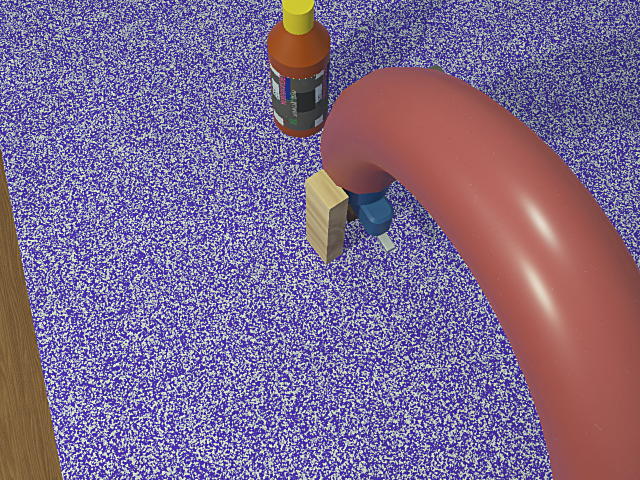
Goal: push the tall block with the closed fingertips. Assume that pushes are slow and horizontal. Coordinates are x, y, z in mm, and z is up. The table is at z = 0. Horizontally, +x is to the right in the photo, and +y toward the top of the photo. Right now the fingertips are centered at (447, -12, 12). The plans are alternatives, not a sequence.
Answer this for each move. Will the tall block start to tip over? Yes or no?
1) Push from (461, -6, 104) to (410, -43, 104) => Yes
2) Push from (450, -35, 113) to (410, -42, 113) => Yes
